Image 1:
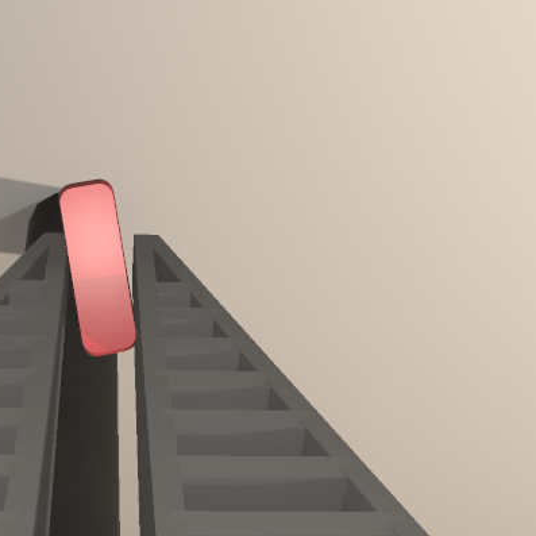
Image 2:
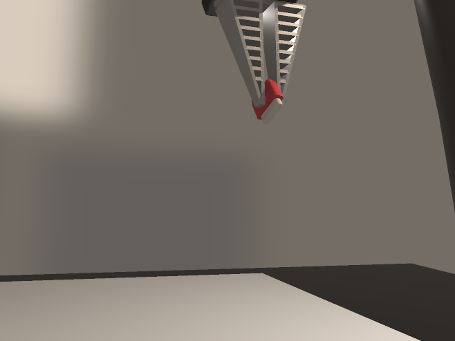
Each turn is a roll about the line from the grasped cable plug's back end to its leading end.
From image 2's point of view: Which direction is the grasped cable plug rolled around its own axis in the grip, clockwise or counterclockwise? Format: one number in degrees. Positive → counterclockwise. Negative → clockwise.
-11
